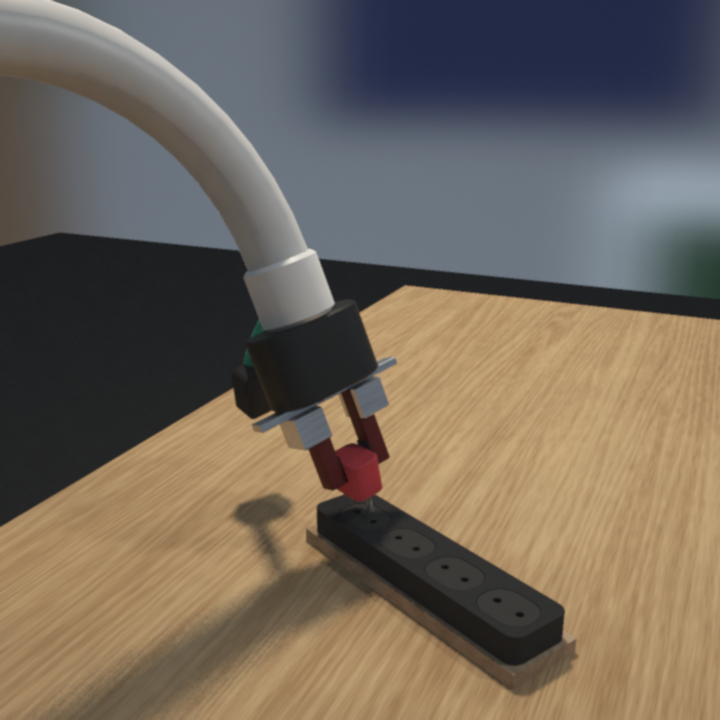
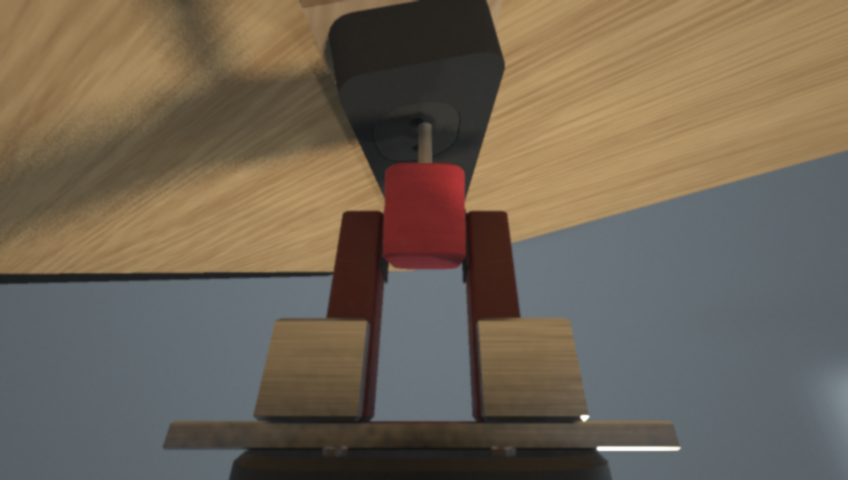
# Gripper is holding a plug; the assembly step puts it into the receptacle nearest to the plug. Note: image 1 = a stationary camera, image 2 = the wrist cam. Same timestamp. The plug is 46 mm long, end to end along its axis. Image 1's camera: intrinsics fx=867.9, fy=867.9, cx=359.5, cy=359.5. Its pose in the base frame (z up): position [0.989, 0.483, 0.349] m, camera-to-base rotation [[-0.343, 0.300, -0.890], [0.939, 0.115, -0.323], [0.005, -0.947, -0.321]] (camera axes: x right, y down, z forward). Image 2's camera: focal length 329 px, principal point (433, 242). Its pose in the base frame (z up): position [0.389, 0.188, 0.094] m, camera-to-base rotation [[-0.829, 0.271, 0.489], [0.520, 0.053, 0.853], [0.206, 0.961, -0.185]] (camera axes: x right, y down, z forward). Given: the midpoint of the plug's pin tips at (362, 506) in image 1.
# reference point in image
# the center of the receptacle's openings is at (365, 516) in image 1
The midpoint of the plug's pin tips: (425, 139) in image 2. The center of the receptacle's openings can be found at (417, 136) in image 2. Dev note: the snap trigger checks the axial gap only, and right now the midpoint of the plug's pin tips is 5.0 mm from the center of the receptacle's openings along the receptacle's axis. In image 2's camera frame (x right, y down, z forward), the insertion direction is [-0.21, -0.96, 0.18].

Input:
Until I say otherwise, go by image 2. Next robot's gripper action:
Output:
Tilt the plug's back end 12° right, pivoting on its tip. Shift the plug 3 mm left and 6 mm to the far side. Then slide it straight in.
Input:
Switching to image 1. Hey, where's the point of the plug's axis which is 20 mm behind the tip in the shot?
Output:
(358, 484)
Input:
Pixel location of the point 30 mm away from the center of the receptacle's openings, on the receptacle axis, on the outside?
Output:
(365, 480)
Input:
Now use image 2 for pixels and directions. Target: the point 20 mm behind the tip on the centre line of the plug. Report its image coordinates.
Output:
(425, 191)
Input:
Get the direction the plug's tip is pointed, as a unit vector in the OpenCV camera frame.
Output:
[0.00, -0.98, 0.20]
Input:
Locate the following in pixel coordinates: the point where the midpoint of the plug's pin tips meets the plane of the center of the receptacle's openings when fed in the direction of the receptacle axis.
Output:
(423, 126)
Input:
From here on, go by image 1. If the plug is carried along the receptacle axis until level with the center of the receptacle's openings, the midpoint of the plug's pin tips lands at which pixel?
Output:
(362, 512)
